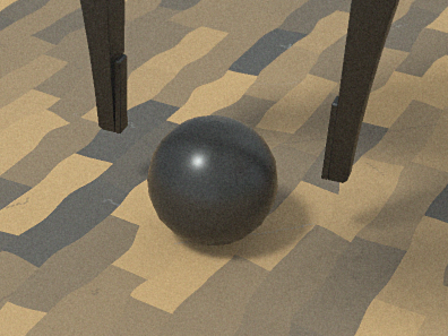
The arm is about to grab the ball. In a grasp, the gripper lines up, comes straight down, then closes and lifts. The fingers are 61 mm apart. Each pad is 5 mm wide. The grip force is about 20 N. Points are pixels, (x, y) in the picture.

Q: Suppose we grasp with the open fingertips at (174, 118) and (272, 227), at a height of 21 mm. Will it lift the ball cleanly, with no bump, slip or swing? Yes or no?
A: Yes
